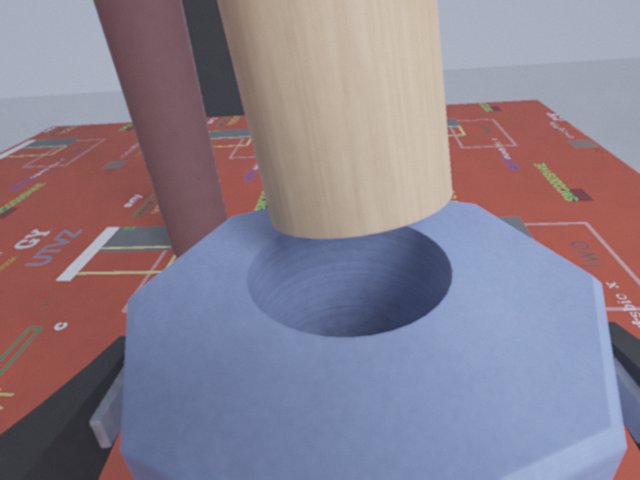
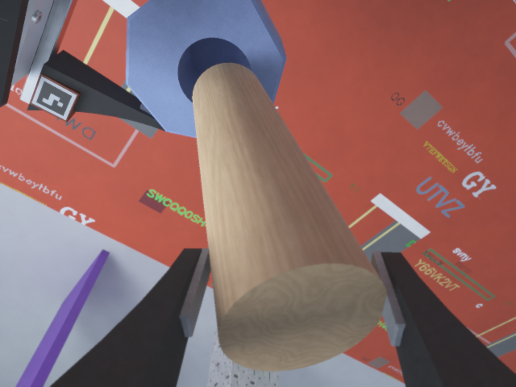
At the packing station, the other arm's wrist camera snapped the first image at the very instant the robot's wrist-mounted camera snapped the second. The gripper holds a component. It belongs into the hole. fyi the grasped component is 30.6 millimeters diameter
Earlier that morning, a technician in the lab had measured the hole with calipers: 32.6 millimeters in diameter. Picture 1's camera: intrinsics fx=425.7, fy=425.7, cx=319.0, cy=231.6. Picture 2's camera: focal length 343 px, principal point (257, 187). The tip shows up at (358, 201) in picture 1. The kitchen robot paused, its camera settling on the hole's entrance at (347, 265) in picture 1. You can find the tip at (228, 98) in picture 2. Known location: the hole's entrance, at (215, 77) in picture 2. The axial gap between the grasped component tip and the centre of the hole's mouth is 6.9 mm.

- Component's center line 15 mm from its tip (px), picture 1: (344, 112)
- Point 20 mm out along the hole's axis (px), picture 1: (341, 146)
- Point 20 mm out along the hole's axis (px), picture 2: (210, 93)
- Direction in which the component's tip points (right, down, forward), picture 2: [-0.19, -0.57, 0.80]
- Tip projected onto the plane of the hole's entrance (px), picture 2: (229, 93)
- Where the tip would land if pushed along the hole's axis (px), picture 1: (359, 236)

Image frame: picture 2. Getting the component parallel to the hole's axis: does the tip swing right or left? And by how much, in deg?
Right, 10 deg

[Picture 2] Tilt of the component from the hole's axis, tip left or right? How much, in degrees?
Left, 10 deg

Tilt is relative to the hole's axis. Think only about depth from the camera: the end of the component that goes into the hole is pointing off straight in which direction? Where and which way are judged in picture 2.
Away from the camera

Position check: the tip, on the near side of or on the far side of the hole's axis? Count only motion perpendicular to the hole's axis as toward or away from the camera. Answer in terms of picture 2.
Far side

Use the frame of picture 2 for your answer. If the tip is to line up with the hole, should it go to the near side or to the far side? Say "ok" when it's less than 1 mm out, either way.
Near side

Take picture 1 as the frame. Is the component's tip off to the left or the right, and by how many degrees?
The right, 7°
